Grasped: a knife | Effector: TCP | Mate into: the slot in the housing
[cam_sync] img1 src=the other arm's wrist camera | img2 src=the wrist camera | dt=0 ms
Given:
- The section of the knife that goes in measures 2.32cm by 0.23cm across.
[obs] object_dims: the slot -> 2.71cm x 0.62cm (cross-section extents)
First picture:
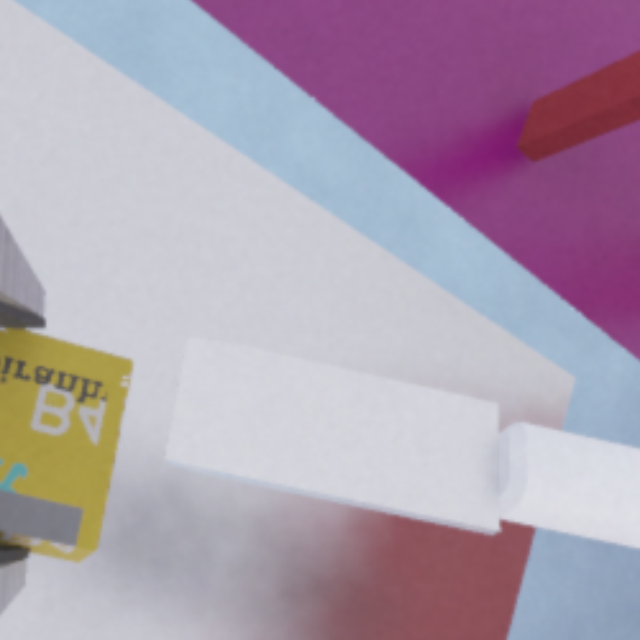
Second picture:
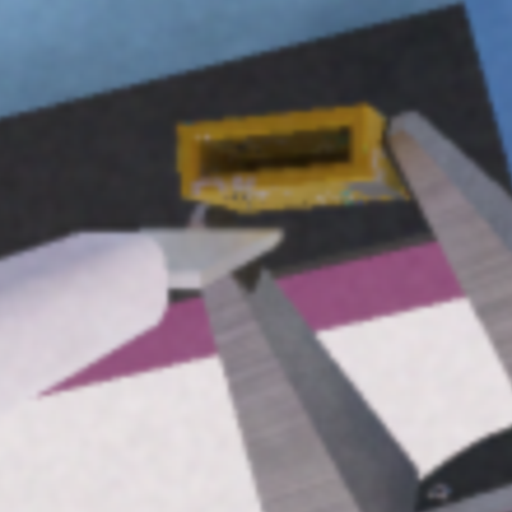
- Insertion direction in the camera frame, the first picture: [-0.93, -0.25, -0.26]
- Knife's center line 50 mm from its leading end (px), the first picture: [468, 461]
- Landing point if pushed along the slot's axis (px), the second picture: [226, 235]

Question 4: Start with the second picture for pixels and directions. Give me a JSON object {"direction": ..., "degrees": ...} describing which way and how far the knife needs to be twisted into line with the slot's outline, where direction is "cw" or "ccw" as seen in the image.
{"direction": "ccw", "degrees": 5}
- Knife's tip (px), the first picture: [176, 397]
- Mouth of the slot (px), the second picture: [271, 151]
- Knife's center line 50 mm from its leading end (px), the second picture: [126, 274]

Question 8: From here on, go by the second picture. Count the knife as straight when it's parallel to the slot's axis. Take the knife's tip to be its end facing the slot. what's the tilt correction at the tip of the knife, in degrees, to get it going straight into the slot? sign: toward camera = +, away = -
+5°

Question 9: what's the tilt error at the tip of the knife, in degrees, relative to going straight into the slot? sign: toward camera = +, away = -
-5°

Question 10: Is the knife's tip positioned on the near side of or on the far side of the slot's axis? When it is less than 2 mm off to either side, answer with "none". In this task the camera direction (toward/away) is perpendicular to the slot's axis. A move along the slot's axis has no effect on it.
Far side

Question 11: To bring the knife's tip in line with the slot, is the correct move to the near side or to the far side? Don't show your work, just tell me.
Near side
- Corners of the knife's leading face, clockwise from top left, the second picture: [152, 230], [282, 230], [282, 237], [152, 236]
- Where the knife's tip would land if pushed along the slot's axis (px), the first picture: [138, 387]
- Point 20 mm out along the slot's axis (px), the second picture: [241, 137]
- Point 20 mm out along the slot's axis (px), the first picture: [217, 488]

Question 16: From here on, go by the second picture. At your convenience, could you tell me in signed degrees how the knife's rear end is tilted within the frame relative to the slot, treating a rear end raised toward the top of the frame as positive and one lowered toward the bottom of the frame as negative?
-9°

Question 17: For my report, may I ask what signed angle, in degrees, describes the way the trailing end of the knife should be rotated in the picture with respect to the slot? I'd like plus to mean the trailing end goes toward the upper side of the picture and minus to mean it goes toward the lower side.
+9°

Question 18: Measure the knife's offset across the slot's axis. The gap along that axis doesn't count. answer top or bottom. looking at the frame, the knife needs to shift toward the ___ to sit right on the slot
top

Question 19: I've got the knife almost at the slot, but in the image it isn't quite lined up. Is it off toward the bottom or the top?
bottom
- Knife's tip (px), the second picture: [216, 233]
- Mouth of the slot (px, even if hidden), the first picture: [108, 461]

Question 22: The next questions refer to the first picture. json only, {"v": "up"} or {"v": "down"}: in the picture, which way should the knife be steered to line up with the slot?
{"v": "down"}

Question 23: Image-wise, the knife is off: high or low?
High
